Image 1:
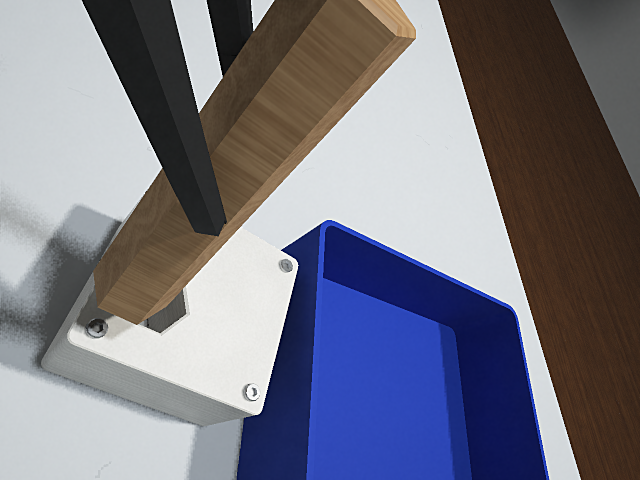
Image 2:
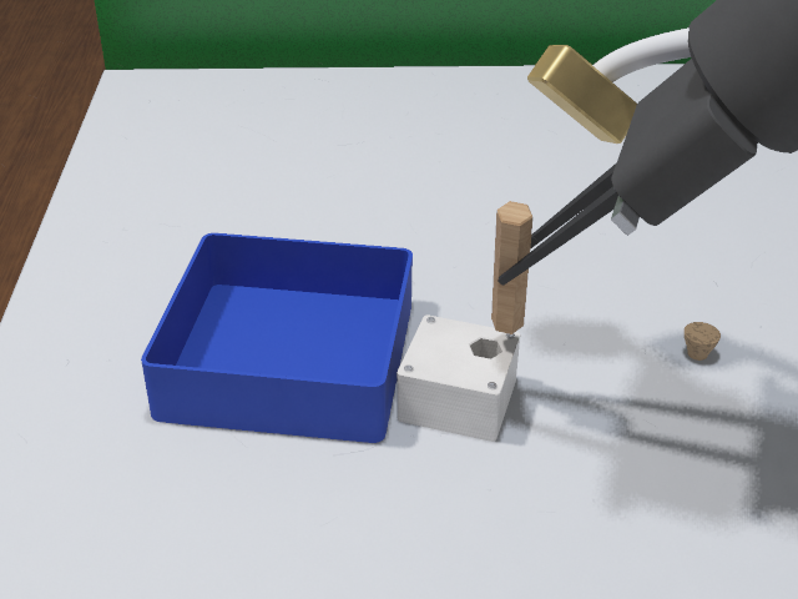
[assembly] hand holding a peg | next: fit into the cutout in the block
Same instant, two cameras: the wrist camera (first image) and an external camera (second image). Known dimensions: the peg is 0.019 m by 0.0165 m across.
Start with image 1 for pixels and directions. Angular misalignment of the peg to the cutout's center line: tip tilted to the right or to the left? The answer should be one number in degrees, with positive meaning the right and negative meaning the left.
-1
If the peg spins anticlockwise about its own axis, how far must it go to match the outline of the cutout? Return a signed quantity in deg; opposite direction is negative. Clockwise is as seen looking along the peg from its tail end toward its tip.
+1
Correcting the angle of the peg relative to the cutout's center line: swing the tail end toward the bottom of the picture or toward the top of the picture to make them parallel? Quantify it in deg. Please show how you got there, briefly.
Tip at [129, 291]
50 mm back along its center line: [234, 159]
If it were straight, that would be at [225, 200]
The difference has a component of 47.4 px toward the top of the picture
At about 4.63 px/mm, that's 47.4 / 4.63 = 10.2 mm
Its tail end leans asin(10.2 / 50) = 12° that way, so its tip points toward the bottom of the picture
So: down, 12°
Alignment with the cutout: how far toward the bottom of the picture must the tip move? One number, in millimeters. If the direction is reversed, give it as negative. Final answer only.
-5.1
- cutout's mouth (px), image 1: [157, 299]
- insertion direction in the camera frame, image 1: [-0.62, 0.38, 0.69]
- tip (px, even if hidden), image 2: [507, 323]
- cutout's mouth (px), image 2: [486, 347]
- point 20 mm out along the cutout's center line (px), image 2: [488, 319]
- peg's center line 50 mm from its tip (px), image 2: [511, 262]
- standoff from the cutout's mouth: 14.5 mm
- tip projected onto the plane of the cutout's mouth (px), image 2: [505, 343]
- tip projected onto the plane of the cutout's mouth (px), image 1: [112, 307]
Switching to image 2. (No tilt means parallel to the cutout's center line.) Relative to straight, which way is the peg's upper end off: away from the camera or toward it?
Its upper end is off toward the camera.
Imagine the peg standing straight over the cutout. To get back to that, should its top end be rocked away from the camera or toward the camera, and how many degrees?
Away from the camera, 12 degrees.
